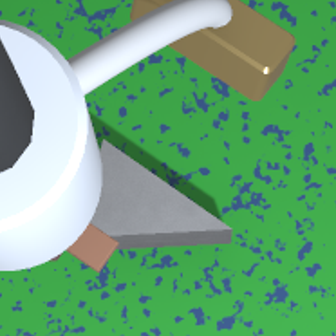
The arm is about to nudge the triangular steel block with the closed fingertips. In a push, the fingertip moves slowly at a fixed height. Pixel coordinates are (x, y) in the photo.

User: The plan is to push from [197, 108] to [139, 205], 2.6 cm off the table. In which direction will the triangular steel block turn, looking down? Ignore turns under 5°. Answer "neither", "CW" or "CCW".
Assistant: neither
